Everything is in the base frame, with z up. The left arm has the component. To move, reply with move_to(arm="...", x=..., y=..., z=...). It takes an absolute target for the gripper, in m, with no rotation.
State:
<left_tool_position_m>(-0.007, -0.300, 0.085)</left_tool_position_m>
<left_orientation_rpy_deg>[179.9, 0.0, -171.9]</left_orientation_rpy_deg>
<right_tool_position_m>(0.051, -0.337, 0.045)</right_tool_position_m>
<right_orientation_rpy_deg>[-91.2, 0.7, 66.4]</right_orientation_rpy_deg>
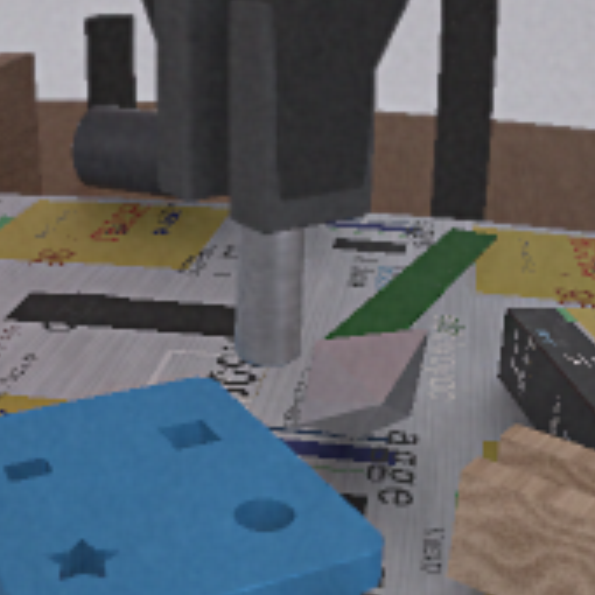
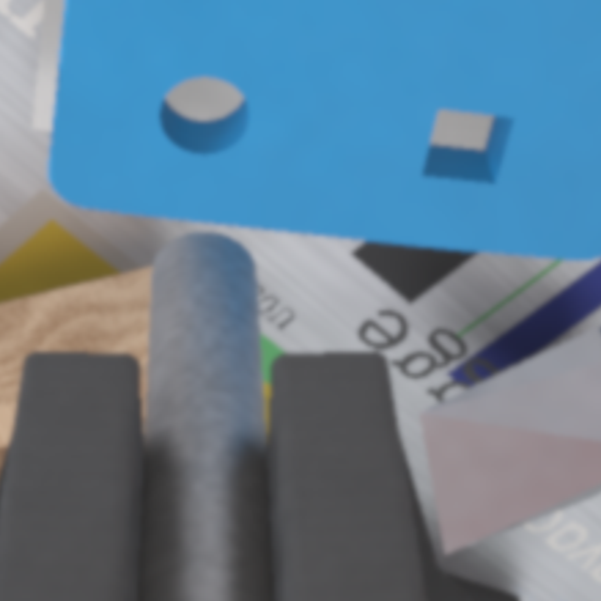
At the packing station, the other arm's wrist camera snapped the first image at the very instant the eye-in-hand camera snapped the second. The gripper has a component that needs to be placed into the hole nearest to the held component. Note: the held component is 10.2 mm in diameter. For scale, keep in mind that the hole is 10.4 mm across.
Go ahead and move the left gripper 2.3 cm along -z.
move_to(arm="left", x=-0.007, y=-0.300, z=0.062)
